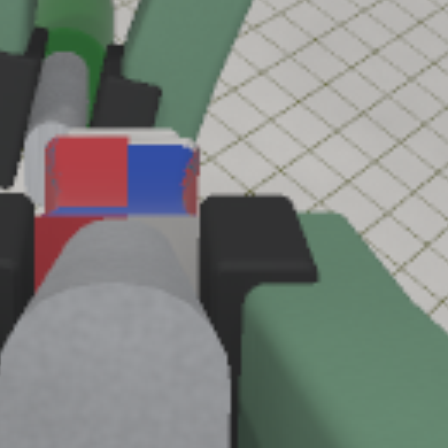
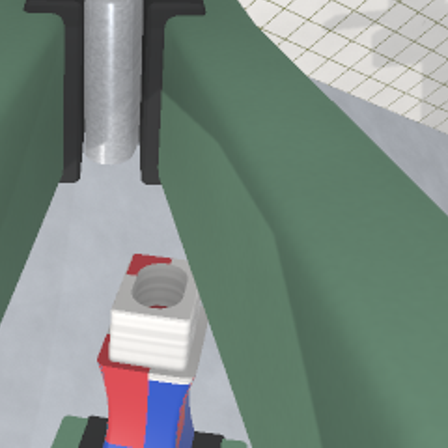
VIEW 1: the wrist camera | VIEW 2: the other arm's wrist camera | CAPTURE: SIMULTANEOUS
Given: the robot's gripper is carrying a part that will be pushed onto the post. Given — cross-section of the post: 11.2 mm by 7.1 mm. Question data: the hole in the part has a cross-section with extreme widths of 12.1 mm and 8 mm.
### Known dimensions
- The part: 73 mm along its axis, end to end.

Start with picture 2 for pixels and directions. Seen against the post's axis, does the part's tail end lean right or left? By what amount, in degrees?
Left, 1 degree
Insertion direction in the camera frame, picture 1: [0.05, -0.25, 0.97]
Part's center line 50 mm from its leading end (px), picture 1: [116, 365]
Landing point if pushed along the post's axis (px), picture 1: [122, 138]
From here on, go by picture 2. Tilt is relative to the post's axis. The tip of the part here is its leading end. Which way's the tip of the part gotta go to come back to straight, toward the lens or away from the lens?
Toward
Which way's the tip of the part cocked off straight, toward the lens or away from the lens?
Away
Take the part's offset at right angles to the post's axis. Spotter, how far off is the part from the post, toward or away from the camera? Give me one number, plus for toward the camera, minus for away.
+5.1 mm
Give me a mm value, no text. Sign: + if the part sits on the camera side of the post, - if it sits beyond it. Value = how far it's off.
5.1
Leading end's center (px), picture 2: [160, 285]
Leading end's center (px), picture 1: [121, 202]
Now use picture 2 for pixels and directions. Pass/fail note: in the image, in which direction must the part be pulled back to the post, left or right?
Left
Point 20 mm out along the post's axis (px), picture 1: [44, 223]
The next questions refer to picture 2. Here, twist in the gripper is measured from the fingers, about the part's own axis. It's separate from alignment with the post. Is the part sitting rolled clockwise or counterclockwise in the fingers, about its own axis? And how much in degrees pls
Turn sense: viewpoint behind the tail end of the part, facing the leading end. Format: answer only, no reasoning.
0 degrees
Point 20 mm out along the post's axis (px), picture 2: [112, 248]
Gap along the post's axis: 23.2 mm
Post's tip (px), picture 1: [52, 166]
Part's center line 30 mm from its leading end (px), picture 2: [148, 416]
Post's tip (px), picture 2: [113, 143]
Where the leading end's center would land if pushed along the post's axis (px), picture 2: [166, 163]
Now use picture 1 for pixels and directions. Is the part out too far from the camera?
No
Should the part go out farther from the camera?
Yes
